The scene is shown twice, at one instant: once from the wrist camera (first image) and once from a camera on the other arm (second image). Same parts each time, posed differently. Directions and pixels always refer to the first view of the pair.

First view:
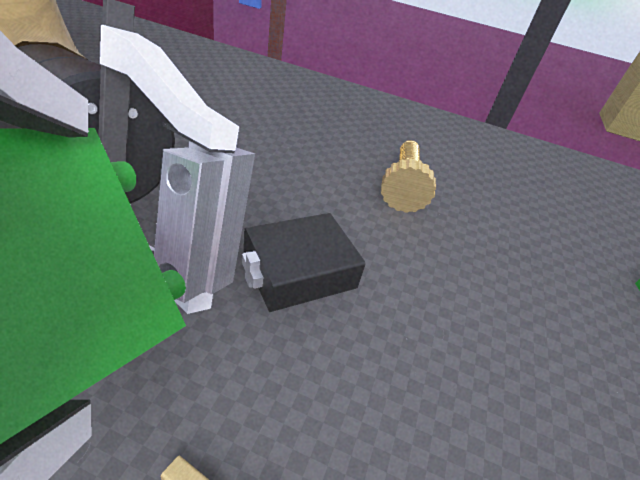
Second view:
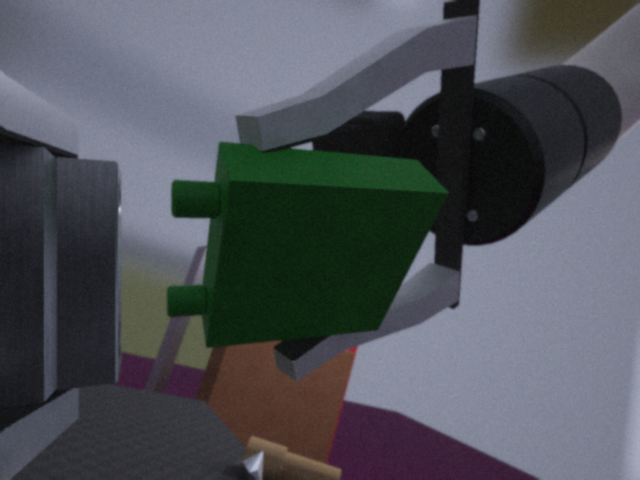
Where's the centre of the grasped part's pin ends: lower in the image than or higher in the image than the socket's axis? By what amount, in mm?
higher, 1.9 mm
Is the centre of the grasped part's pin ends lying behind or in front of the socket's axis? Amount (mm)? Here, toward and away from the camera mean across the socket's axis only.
in front, 2.9 mm
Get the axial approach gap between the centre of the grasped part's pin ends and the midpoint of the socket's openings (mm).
10.7 mm

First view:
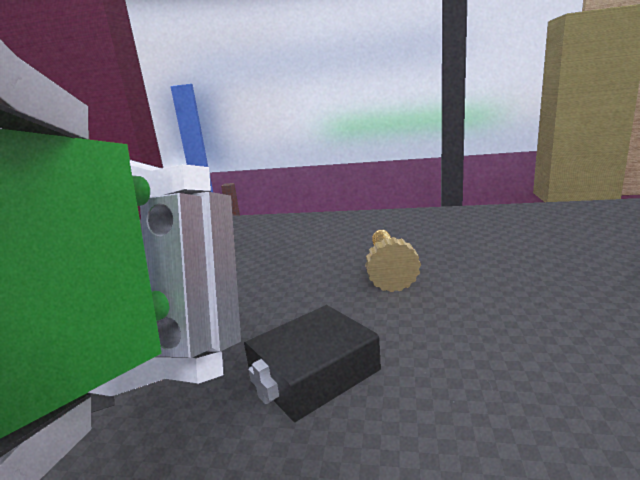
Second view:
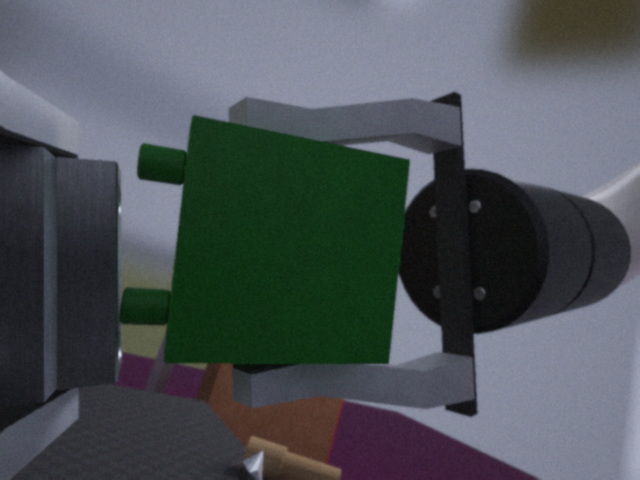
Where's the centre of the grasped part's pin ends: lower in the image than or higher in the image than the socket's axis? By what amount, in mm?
higher, 8.5 mm
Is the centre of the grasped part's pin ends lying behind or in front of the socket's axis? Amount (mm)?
behind, 2.0 mm
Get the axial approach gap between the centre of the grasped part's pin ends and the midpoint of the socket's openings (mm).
2.3 mm

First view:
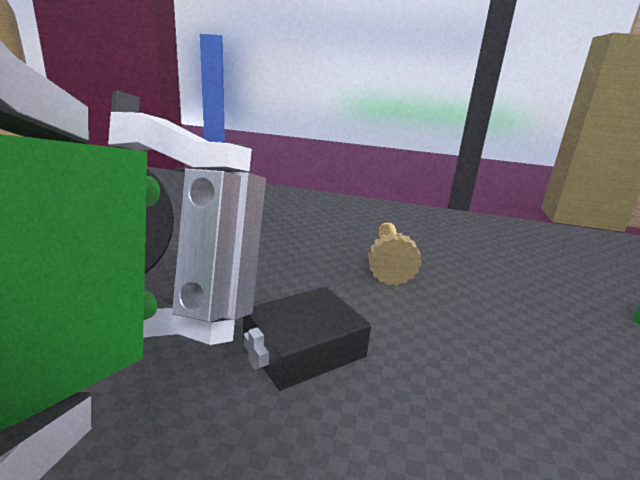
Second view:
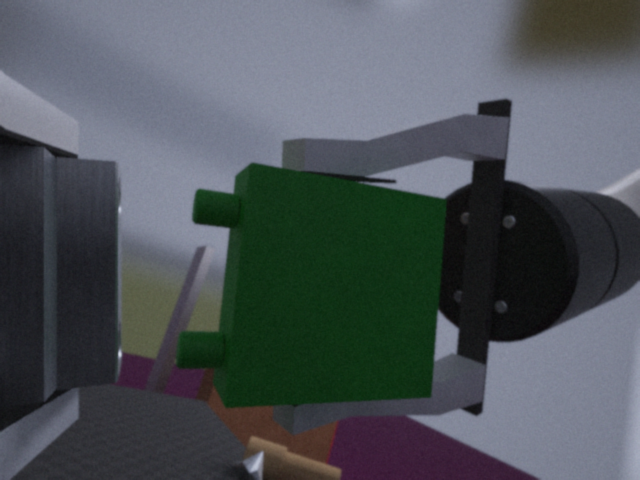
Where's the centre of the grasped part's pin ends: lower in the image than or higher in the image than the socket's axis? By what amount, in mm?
lower, 0.7 mm
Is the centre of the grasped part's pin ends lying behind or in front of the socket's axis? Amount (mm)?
behind, 6.3 mm
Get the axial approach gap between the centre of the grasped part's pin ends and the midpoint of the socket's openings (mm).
14.0 mm
